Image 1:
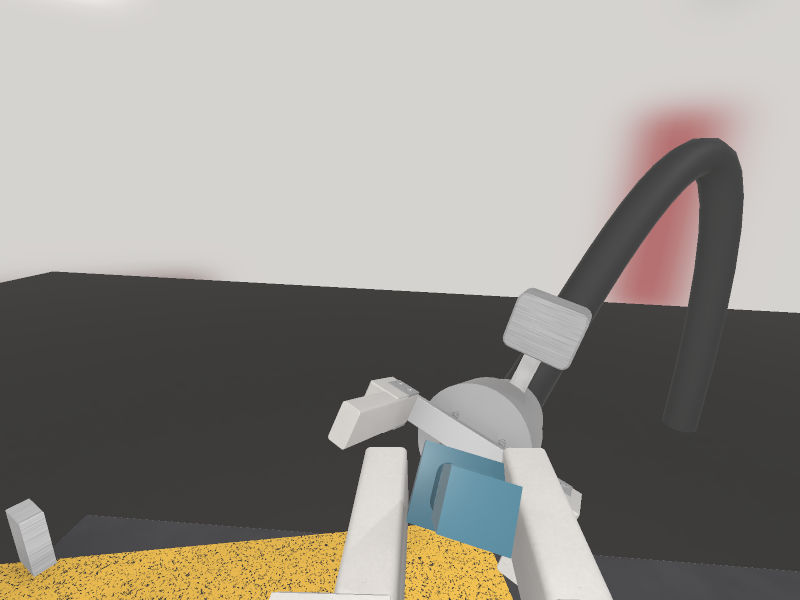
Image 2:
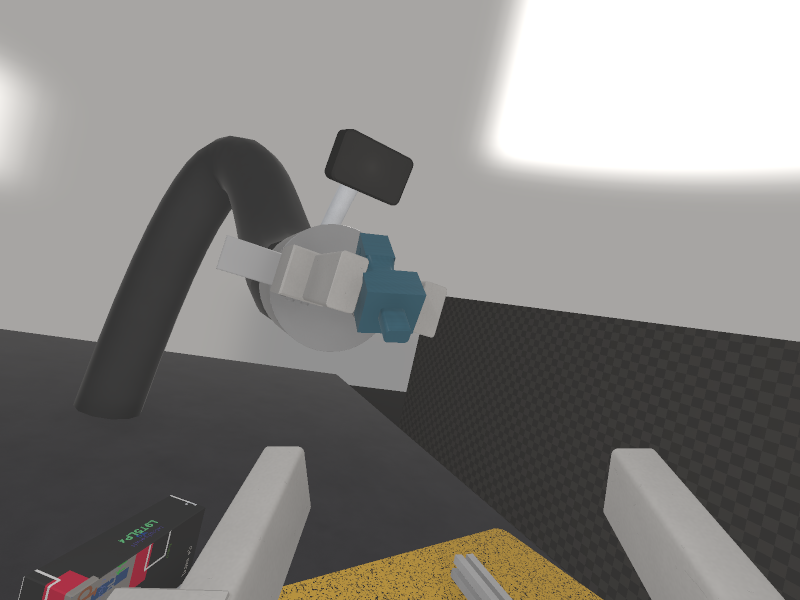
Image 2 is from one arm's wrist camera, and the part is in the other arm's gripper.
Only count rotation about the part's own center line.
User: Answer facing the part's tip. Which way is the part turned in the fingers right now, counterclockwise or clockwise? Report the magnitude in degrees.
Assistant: Counterclockwise, 16 deg
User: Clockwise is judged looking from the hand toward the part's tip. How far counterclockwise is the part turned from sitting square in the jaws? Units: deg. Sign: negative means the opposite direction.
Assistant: -16
